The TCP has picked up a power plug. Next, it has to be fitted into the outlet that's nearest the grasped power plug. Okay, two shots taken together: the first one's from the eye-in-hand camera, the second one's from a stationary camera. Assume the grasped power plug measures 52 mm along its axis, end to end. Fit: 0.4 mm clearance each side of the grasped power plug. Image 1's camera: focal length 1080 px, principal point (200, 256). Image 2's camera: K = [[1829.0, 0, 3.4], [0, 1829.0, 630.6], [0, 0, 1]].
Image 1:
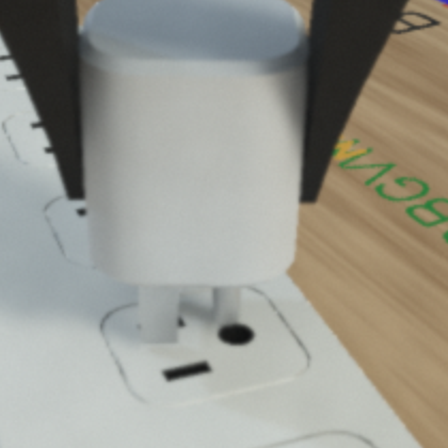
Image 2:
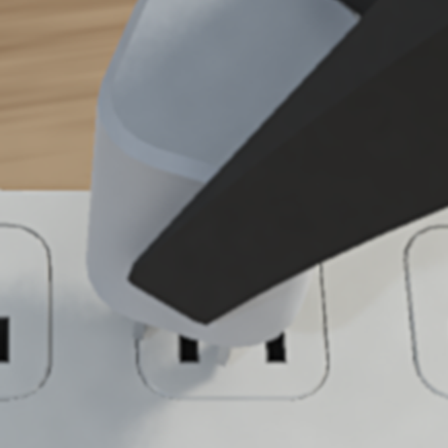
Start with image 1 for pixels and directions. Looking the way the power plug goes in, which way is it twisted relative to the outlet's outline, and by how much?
Clockwise, 20°
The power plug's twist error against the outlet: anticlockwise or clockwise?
The twist error is clockwise.
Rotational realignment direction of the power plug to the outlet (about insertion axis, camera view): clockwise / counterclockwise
counterclockwise
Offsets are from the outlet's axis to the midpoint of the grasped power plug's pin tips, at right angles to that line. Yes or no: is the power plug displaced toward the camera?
No
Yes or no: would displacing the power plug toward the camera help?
Yes
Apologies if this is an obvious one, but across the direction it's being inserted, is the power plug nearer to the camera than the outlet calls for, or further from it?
further
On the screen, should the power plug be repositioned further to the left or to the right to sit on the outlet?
It should be repositioned further to the right.
